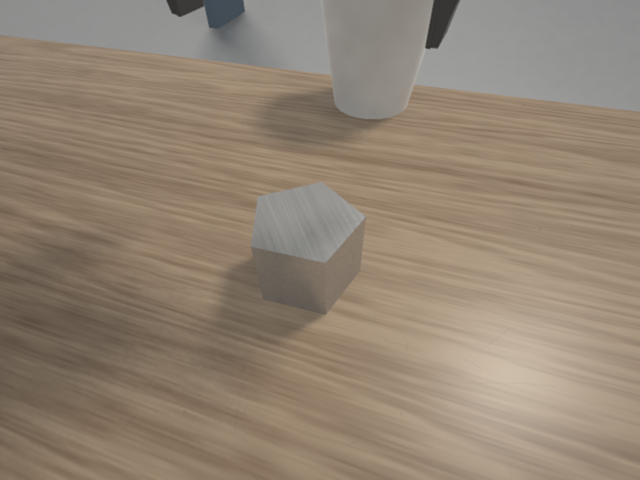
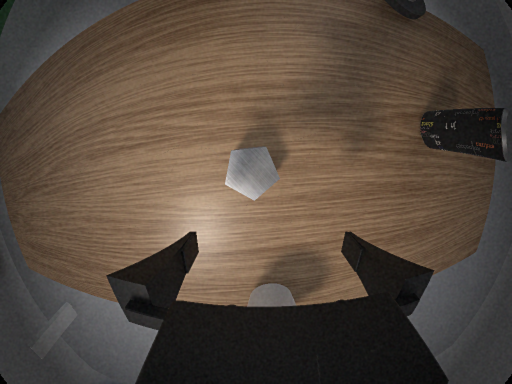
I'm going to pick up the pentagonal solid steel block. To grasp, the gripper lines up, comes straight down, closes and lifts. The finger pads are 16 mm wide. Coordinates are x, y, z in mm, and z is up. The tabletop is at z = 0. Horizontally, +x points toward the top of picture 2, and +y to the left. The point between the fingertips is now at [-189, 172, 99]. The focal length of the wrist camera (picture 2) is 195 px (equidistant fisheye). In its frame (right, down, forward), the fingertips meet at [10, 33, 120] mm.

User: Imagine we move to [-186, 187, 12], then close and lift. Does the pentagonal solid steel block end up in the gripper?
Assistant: No.

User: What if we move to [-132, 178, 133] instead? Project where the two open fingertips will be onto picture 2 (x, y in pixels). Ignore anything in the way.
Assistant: [151, 159] and [379, 162]

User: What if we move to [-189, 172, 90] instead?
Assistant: [201, 235] and [338, 236]

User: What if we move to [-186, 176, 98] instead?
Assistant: [191, 237] and [338, 238]

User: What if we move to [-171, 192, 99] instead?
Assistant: [167, 215] and [319, 217]

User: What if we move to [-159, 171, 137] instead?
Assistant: [169, 222] and [386, 222]

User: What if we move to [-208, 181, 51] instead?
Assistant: [206, 234] and [311, 235]

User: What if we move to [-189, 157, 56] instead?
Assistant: [230, 218] and [340, 217]

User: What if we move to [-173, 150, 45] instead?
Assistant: [239, 196] and [344, 197]
